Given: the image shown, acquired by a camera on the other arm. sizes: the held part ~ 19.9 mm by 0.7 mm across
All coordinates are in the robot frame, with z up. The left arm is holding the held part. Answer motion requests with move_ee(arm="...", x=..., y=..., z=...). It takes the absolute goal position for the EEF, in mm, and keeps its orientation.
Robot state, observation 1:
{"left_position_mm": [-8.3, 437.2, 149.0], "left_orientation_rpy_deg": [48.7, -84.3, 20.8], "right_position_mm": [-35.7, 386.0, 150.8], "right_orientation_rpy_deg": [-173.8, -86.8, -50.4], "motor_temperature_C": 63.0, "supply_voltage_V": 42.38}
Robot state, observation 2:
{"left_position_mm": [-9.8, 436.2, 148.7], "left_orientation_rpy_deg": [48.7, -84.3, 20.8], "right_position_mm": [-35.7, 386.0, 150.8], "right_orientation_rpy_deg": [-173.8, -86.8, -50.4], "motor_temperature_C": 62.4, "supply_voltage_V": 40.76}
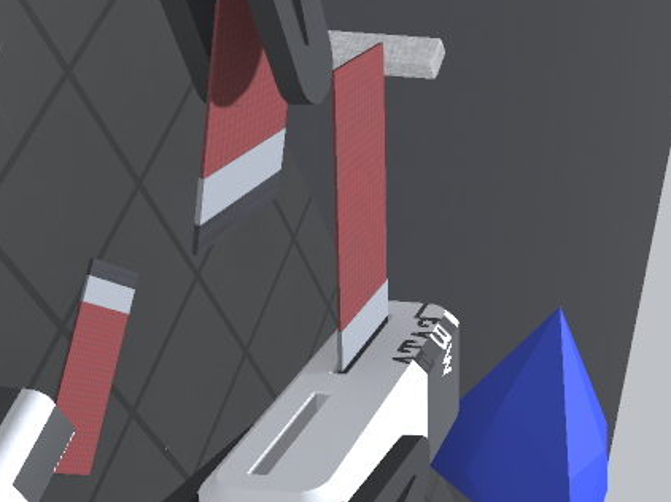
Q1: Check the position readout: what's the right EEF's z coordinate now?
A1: 150.8 mm
